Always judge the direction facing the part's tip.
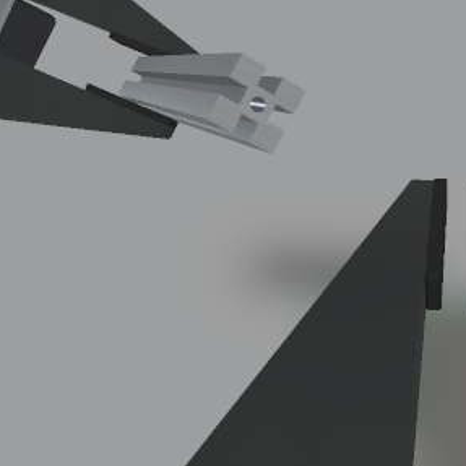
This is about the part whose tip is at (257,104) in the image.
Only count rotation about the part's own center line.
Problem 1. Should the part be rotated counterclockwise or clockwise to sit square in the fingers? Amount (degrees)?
Counterclockwise, 4 degrees
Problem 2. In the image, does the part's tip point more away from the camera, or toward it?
Toward
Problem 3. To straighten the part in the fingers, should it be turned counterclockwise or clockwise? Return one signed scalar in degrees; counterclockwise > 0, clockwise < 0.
4
